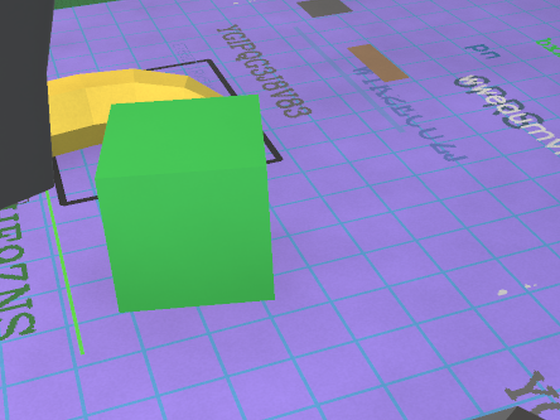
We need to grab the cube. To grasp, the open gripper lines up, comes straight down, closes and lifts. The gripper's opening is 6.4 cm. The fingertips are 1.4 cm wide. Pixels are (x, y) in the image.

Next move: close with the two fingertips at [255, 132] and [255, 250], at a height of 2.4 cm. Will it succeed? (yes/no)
yes
